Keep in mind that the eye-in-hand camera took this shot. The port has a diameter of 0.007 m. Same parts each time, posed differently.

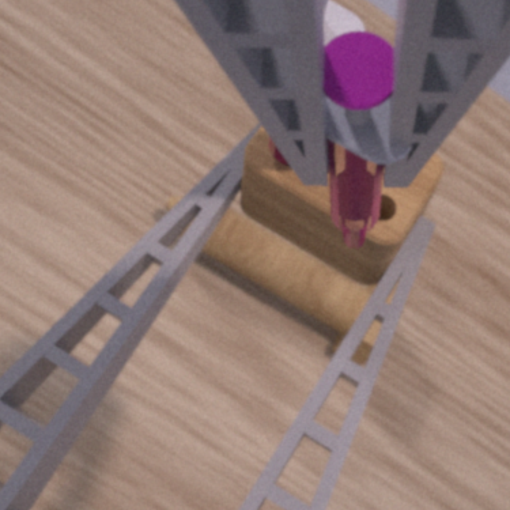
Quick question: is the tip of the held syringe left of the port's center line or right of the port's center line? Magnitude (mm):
Left, 3 mm
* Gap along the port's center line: 1 mm

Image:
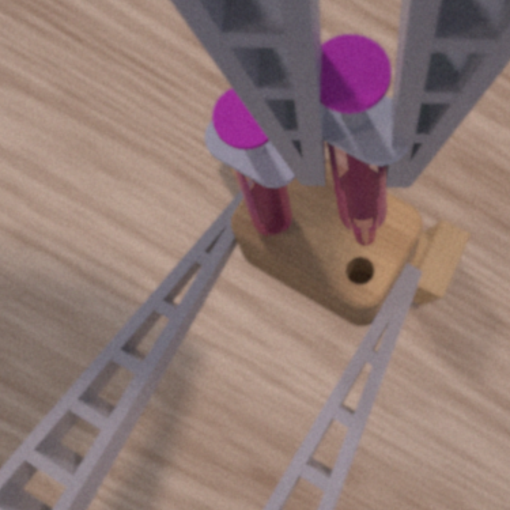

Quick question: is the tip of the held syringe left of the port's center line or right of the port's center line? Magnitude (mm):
Right, 1 mm

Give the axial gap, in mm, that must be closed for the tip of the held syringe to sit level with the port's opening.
Hard to tell when looking along the axis: roughly 4 to 28 mm. A side view would settle it.

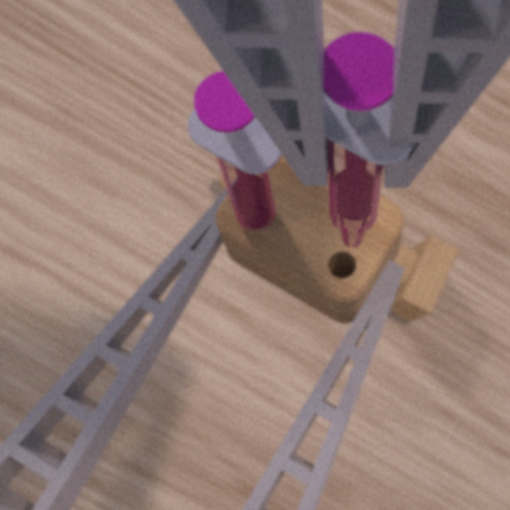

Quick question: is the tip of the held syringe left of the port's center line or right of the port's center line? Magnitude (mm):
Right, 2 mm
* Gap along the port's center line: 22 mm

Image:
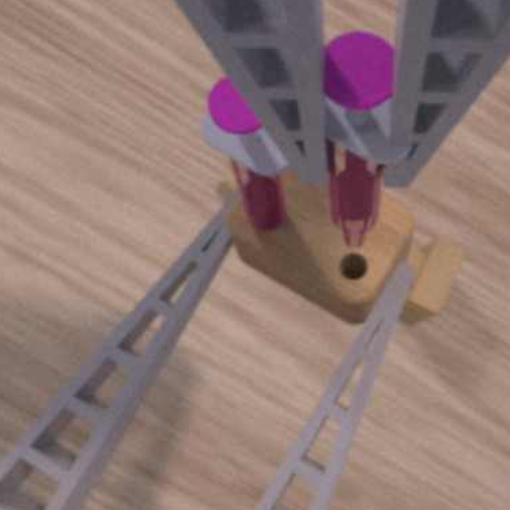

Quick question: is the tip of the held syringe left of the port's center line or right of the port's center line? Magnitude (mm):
0 mm
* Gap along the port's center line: 22 mm
